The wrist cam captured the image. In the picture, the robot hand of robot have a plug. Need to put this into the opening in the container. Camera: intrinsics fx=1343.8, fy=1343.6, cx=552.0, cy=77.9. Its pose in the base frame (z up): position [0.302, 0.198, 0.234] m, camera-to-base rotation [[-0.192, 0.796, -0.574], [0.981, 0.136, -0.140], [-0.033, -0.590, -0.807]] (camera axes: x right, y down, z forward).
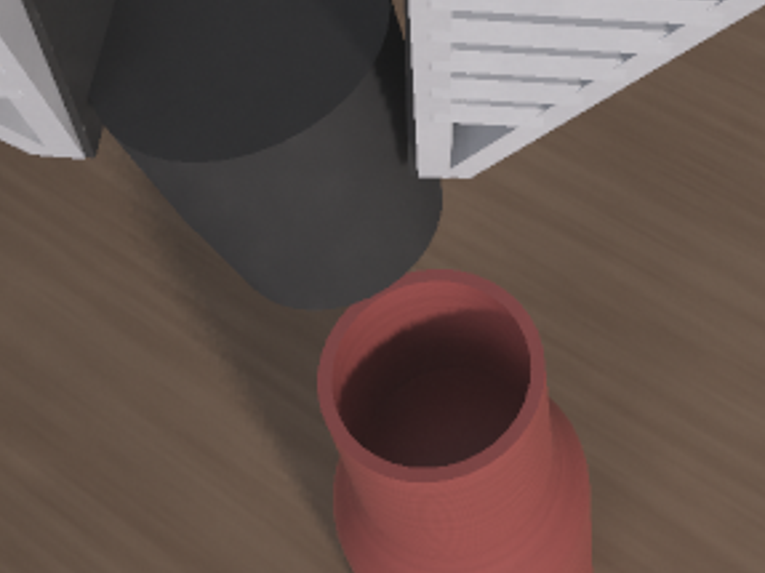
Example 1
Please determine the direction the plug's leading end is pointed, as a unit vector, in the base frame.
[0.02, 0.15, -0.99]

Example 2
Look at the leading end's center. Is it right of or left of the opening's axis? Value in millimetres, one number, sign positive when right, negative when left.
-4.9

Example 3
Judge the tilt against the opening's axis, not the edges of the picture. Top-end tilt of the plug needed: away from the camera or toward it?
The top end needs tilting 5° toward the camera.
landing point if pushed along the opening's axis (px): (394, 393)
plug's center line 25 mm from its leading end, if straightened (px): (284, 50)

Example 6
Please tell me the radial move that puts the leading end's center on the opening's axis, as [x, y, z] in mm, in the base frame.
[-3.7, 3.6, 0.0]
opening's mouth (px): (431, 370)
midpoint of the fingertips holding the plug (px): (264, 97)

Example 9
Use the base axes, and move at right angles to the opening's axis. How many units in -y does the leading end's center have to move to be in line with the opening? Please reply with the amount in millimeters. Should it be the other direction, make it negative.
-3.6

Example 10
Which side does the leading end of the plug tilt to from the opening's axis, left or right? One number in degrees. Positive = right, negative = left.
7
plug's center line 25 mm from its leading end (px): (242, 42)
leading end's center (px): (336, 213)

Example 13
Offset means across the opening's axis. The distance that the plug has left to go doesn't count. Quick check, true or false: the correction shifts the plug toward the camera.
False
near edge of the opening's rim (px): (458, 462)
